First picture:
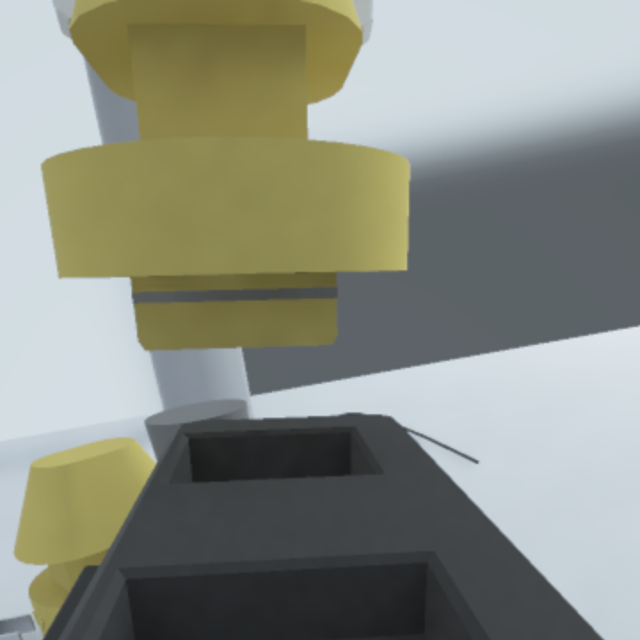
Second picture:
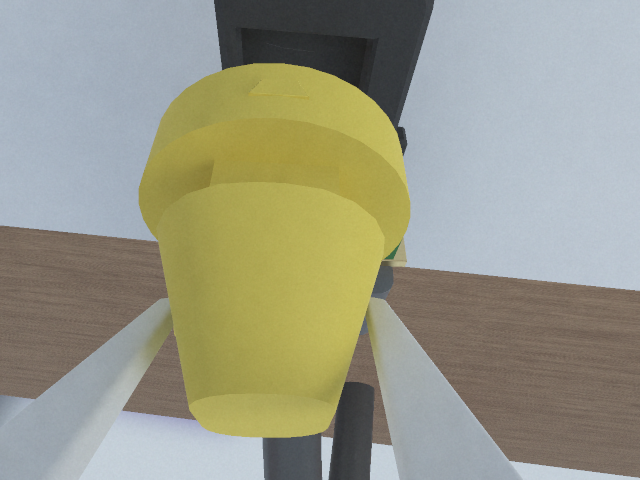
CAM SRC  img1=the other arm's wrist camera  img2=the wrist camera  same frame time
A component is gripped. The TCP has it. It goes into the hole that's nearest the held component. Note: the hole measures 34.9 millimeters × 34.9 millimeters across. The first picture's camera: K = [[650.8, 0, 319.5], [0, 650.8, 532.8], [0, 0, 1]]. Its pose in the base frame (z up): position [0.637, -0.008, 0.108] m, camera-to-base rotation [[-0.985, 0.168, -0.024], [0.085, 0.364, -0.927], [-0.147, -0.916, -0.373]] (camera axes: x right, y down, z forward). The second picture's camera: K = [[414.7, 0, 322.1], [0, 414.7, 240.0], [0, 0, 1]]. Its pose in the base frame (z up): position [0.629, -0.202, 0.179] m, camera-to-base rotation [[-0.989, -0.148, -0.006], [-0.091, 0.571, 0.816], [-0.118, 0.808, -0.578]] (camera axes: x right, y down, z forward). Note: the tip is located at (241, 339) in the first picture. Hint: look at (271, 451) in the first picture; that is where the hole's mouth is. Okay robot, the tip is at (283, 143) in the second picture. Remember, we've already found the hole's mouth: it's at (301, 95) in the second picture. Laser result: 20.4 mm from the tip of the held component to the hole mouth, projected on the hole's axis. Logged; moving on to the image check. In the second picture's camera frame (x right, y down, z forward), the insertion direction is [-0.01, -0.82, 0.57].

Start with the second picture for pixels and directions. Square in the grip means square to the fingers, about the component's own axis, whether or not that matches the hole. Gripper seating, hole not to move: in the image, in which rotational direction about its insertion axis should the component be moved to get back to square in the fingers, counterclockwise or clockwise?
Counterclockwise

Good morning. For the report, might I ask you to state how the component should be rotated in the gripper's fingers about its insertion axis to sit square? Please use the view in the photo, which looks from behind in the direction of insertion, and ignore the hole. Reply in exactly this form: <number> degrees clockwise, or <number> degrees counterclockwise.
4.2 degrees counterclockwise

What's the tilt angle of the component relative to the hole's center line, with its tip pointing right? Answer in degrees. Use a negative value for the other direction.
0.0

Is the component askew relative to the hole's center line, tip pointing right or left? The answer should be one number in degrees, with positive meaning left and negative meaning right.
0.0

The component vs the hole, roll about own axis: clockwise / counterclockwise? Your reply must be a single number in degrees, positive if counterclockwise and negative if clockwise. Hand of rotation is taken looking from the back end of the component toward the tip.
0.4

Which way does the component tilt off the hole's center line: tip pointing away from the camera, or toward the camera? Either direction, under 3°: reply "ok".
ok

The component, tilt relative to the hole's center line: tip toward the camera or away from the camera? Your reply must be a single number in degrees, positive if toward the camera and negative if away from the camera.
0.0

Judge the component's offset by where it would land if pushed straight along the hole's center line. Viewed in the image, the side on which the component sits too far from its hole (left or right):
Left
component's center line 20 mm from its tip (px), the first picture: (233, 213)
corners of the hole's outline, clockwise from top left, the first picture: (187, 434), (351, 427), (378, 472), (165, 482)
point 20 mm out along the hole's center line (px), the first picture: (265, 341)
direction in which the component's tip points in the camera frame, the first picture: [0.02, 0.93, 0.37]
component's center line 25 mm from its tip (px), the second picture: (278, 221)
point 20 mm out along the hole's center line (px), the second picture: (300, 143)
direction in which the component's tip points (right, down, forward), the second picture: [-0.01, -0.82, 0.57]
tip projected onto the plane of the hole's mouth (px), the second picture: (286, 94)
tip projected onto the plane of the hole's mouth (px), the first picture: (248, 452)

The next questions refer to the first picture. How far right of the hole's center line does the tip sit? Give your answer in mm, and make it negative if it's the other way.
-4.3

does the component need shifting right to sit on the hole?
yes
